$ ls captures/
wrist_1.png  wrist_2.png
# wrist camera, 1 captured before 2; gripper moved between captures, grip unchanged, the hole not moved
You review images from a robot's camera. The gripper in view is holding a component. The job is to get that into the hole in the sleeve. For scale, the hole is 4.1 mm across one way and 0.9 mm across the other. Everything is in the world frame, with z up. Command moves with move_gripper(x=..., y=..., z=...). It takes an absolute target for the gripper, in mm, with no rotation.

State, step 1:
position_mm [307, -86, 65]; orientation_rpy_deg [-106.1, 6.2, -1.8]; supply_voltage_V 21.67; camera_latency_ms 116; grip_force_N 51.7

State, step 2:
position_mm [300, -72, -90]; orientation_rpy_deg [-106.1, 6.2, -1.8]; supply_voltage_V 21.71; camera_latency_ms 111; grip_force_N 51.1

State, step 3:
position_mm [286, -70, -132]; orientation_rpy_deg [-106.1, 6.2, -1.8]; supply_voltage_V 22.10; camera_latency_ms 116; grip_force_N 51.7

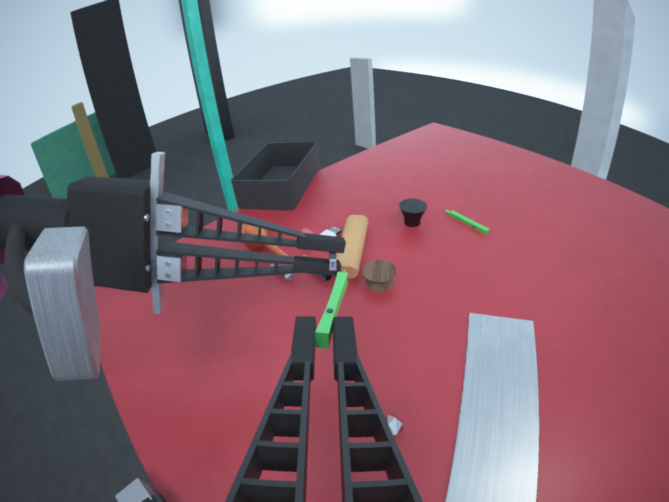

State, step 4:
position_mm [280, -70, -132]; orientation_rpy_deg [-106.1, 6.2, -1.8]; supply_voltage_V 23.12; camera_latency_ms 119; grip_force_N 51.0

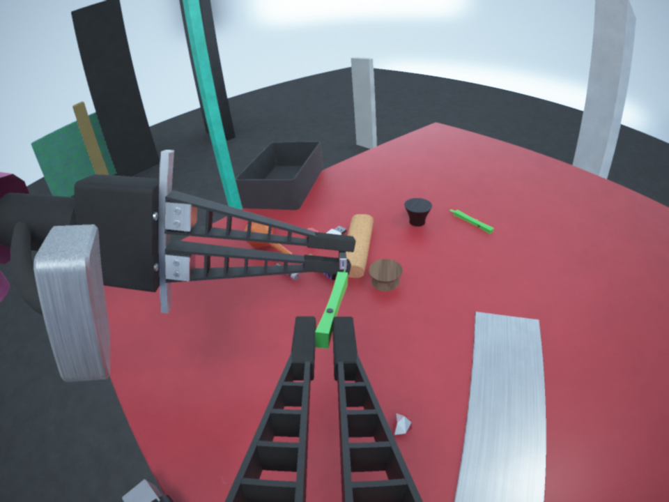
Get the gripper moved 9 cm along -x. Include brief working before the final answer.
Now at [280, -70, -132]
Move by [-90, 0, 0]
x: 280 - 90 = 190
y: -70 + 0 = -70
z: -132 + 0 = -132
=> move_gripper(x=190, y=-70, z=-132)
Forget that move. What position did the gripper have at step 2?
[300, -72, -90]
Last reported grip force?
51.0 N
